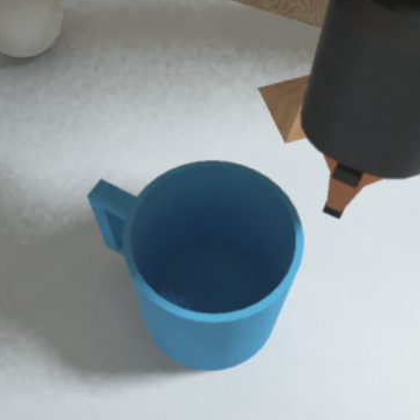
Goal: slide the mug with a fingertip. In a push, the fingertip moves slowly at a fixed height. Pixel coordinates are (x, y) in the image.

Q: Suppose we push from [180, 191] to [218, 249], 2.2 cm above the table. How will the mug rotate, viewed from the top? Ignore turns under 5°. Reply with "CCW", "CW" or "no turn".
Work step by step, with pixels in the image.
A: In the image, it goes mostly down.
The center of mass is at [201, 274]. Projected to the push's height, it's at [201, 285].
The push's line passes right of the center of mass.
Pushing down, right of the center of mass, turns it clockwise.
Answer: CW
